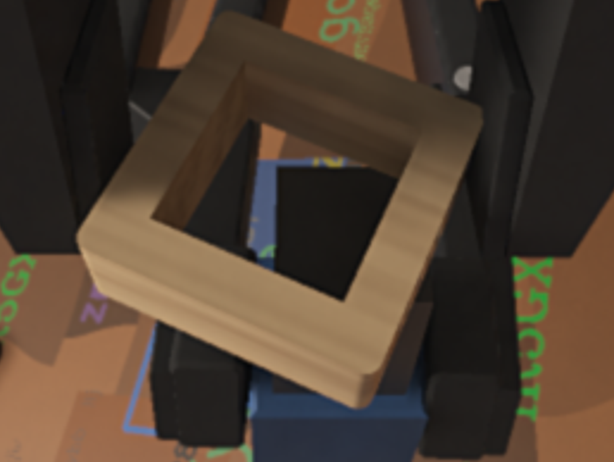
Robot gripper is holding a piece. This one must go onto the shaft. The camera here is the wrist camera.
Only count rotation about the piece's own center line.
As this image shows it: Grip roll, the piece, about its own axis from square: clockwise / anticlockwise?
Clockwise
